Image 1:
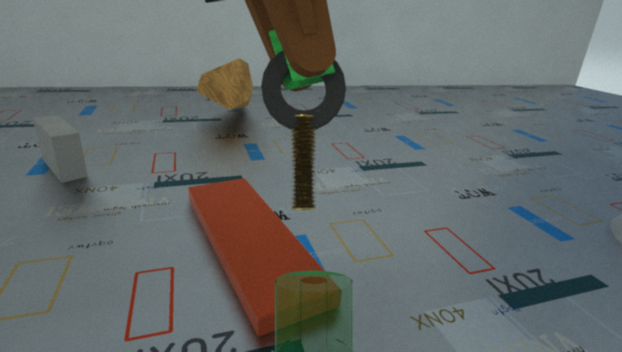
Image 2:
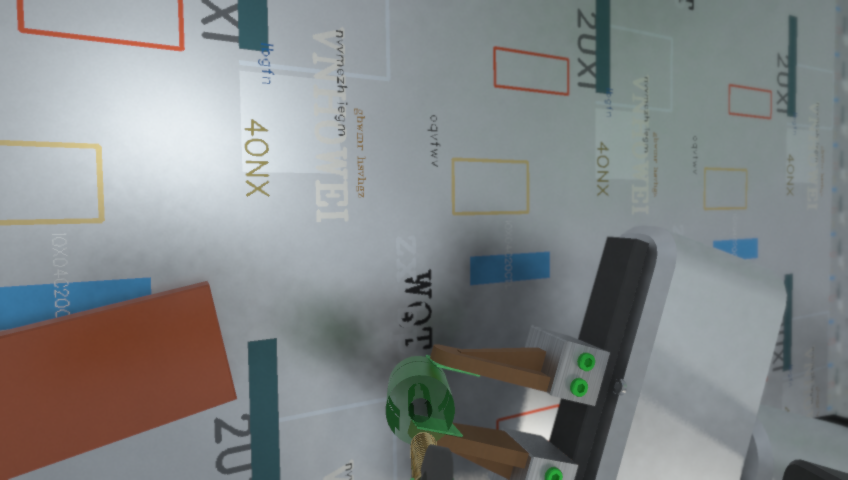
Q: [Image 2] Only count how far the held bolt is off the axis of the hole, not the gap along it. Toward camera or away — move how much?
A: 2.5 mm toward the camera.
